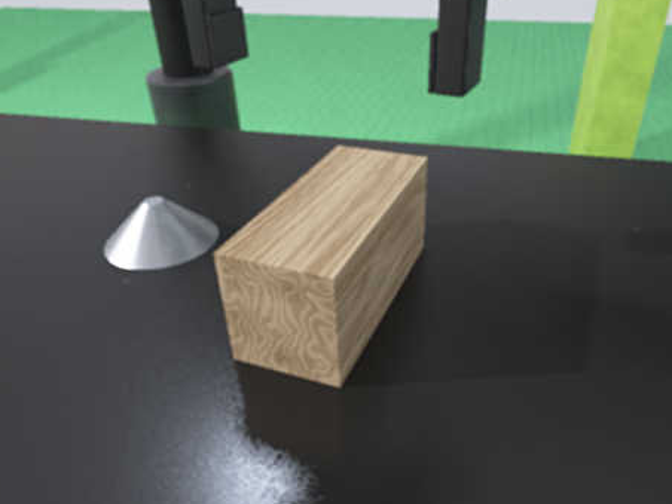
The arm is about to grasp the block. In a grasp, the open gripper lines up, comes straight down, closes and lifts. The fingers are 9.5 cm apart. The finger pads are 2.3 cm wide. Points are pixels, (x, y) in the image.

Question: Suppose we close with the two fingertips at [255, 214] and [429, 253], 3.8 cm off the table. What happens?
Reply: It's held firmly, and lifts cleanly.
